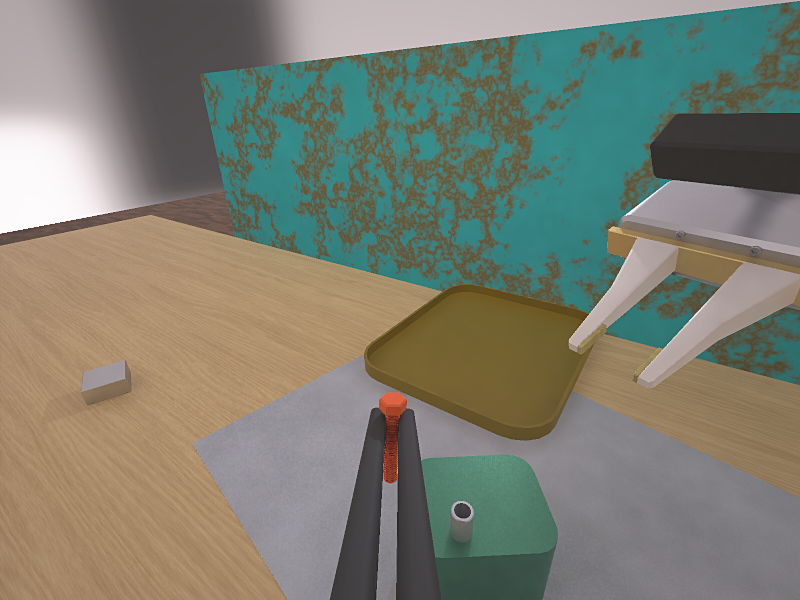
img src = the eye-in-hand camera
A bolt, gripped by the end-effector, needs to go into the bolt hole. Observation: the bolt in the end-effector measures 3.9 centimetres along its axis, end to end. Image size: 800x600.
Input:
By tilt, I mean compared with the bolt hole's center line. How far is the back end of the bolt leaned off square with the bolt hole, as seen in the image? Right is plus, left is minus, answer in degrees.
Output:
3°
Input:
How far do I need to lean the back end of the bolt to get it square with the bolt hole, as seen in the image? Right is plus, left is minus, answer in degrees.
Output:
-3°
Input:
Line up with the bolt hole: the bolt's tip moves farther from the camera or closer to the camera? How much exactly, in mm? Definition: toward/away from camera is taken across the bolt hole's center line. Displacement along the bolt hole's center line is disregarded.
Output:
Closer, 2 mm
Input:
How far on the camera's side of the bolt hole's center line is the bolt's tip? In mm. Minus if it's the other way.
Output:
-2
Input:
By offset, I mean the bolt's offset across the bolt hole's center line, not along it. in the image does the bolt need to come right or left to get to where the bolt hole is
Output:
right
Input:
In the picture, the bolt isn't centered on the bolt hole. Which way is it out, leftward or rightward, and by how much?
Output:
Leftward, 31 mm
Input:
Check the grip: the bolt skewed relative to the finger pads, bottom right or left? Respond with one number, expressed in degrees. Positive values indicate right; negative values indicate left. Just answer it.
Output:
0
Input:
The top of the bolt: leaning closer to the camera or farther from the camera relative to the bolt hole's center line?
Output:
Farther
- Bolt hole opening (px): (462, 510)
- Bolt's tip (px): (390, 478)
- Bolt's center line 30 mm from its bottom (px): (392, 418)
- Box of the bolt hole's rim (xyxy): [454, 503, 471, 518]
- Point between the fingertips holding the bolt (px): (392, 416)
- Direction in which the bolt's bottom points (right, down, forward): [-0.04, 0.94, 0.34]
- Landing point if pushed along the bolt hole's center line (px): (391, 503)
